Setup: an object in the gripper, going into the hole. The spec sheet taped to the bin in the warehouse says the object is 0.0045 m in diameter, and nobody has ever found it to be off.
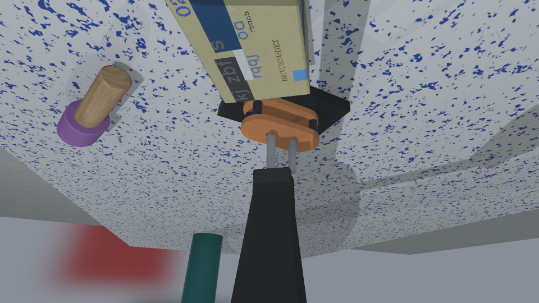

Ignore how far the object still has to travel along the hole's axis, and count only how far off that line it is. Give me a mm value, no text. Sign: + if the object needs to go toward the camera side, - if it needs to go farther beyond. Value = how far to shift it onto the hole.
-6.1
